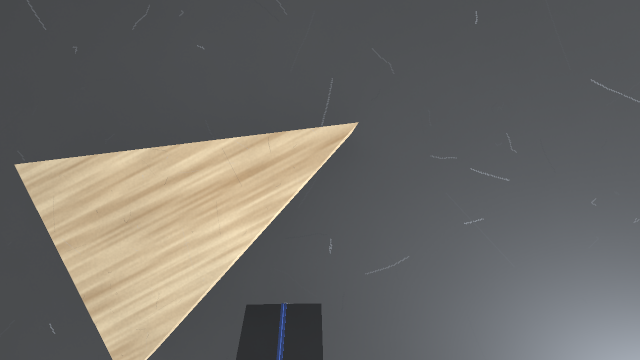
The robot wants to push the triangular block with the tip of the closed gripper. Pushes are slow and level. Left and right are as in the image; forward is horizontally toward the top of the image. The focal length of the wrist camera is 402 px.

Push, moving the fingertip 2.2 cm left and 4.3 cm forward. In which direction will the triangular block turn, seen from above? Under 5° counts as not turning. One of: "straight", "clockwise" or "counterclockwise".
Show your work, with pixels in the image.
The push goes from (284, 316) to (220, 189).
In the image, it goes mostly up.
The center of mass is at (179, 219).
The push's line passes right of the center of mass.
Pushing up, right of the center of mass, turns it counterclockwise.
Answer: counterclockwise
